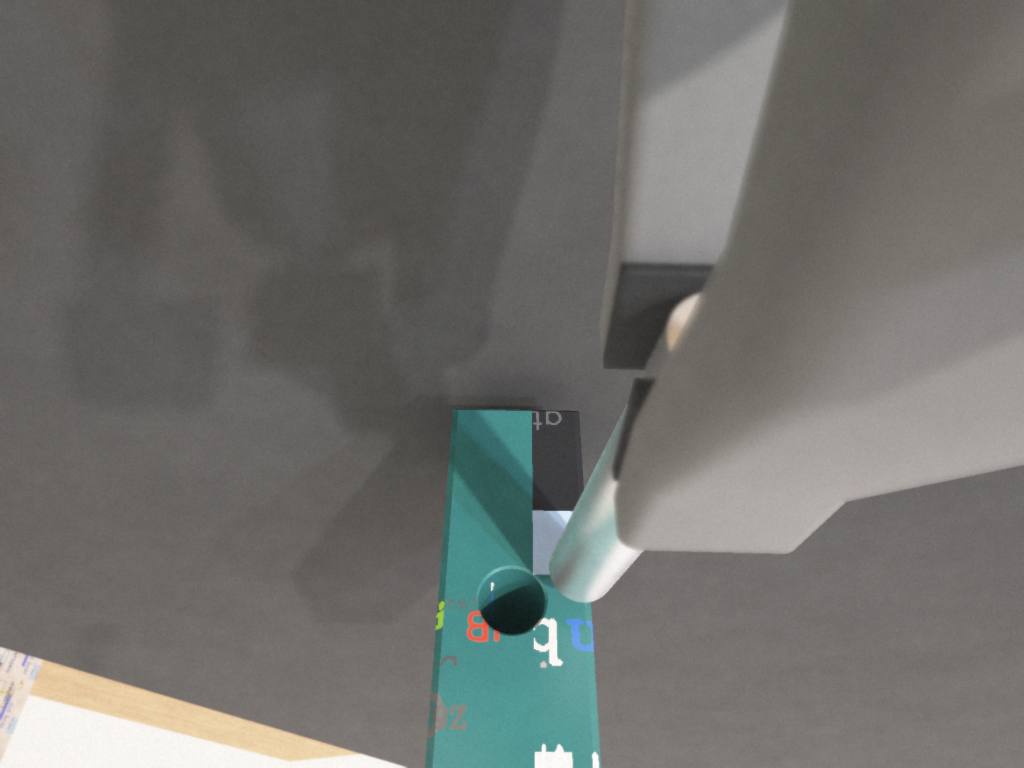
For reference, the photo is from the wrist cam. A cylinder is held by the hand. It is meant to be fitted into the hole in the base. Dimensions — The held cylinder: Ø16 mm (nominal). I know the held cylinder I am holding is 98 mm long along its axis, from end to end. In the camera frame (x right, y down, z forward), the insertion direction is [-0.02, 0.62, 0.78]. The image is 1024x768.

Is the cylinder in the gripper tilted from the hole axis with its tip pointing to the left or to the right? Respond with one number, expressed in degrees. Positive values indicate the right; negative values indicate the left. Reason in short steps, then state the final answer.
Tip at [581, 568]
30 mm back along its center line: [608, 528]
If it were straight, that would be at [595, 509]
The difference has a component of 15.1 px to the right
At about 4.91 px/mm, that's 15.1 / 4.91 = 3.1 mm
Its back end leans asin(3.1 / 30) = 6° that way, so its tip points to the left
Answer: -6

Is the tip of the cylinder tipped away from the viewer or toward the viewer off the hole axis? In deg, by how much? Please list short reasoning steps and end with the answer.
Tip at [581, 568]
30 mm back along its center line: [608, 528]
If it were straight, that would be at [595, 509]
The difference has a component of 15.8 px toward the viewer
At about 4.34 px/mm, that's 15.8 / 4.34 = 3.6 mm
Its back end leans asin(3.6 / 30) = 7° that way, so its tip points away from the viewer
Answer: Away, 7°

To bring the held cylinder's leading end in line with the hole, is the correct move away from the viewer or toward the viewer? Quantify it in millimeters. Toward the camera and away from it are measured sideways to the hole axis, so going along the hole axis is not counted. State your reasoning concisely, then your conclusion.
Tip at [581, 568], hole at [511, 599]
Gap along the axis ≈ 10.3 mm
Pushed straight in, it lands at [577, 585]
Its miss has a component of 25.0 px away from the viewer
Scale that way ≈ 3.84 px/mm
Offset = 25.0 / 3.84 = 6.5 mm
Answer: Toward, 6.5 mm

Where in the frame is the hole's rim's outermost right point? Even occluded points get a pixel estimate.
[545, 605]

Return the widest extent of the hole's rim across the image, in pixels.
67 px

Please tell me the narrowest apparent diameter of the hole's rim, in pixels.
65 px

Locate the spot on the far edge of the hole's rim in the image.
[517, 568]

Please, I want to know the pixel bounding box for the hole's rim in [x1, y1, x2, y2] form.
[478, 567, 545, 633]

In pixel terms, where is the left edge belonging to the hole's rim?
[478, 593]

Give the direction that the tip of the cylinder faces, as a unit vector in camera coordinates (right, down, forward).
[-0.10, 0.50, 0.86]
